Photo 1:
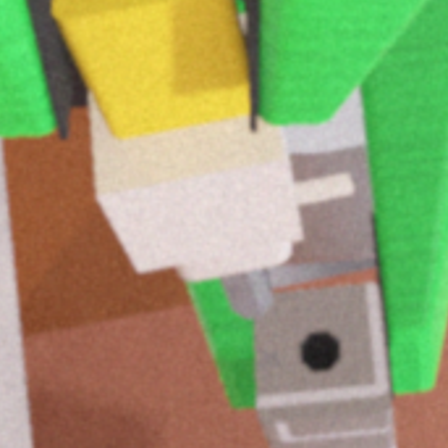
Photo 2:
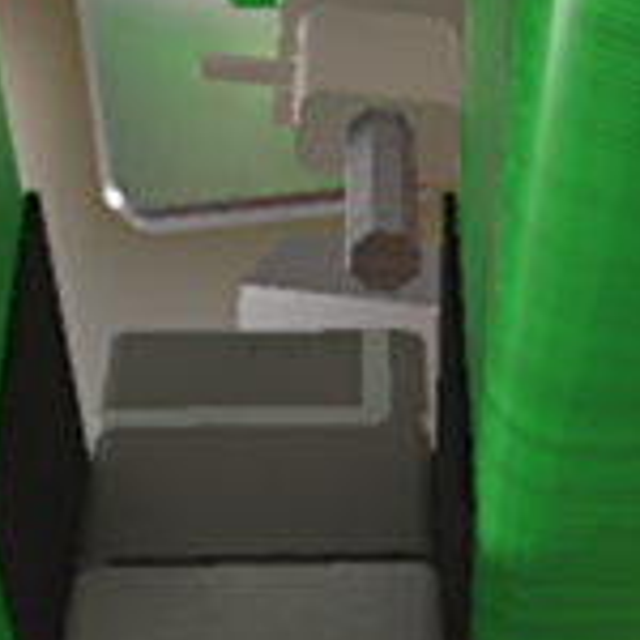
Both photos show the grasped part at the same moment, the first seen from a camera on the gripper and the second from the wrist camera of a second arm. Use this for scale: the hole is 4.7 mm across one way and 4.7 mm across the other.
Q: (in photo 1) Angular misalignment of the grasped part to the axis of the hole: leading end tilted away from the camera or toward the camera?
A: away
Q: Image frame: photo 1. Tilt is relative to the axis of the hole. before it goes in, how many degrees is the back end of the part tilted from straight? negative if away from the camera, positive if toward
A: +2°
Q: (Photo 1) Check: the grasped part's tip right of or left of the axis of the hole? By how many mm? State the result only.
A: left, 6.2 mm
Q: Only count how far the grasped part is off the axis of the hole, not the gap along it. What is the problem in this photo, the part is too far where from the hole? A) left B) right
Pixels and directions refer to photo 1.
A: A
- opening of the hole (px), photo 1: (320, 351)
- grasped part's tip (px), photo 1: (251, 299)
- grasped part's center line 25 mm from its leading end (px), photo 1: (218, 205)
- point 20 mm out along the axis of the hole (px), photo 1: (306, 287)
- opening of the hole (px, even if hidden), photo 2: (274, 453)
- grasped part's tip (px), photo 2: (384, 261)
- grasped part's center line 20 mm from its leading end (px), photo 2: (379, 111)
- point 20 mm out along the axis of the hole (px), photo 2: (282, 248)
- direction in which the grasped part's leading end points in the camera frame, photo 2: [0.10, 0.63, -0.77]
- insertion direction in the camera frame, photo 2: [0.10, 0.66, -0.74]
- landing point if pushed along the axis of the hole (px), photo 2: (391, 453)
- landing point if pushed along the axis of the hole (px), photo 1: (270, 357)
